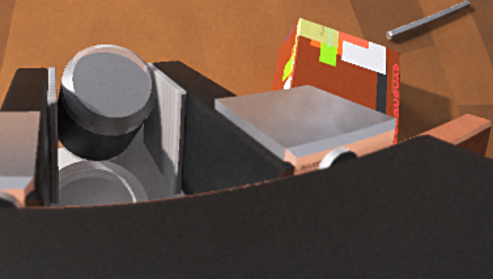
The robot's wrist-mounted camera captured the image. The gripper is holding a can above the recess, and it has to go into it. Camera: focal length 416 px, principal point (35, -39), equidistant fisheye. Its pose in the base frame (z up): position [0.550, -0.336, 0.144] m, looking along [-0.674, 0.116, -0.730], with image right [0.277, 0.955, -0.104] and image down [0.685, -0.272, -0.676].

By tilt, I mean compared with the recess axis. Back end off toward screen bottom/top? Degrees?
Toward screen top, 3°
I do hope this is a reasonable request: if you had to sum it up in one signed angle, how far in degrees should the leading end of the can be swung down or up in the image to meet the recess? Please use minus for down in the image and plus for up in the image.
+3°
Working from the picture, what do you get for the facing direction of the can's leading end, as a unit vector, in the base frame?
[0.00, -0.15, -0.99]
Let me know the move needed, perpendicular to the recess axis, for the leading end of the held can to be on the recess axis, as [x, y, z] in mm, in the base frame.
[22.0, -7.9, 0.0]
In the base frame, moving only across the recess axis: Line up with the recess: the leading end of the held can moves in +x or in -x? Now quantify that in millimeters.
+x, 22.0 mm
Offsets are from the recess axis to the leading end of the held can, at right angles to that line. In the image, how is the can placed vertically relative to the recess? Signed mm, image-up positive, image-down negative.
+23.4 mm
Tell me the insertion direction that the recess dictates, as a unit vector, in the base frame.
[0.00, 0.00, -1.00]
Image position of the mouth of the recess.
(91, 213)
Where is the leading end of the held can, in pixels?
(92, 128)
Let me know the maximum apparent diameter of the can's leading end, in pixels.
65 px
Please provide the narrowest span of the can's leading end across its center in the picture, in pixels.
58 px
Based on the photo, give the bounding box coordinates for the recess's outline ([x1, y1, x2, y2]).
[41, 166, 142, 261]
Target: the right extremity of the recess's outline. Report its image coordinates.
(142, 208)
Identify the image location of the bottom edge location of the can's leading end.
(95, 158)
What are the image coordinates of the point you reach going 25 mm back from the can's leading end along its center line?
(110, 85)
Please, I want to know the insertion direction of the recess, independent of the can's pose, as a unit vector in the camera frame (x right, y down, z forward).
[0.10, 0.68, 0.73]
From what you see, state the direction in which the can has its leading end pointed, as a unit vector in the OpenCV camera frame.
[-0.04, 0.71, 0.70]
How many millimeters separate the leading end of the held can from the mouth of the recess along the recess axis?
Unclear from nearly end-on: about 0 to 11 mm. A look from the side would settle it.
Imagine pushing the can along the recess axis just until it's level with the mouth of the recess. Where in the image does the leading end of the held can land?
(92, 131)
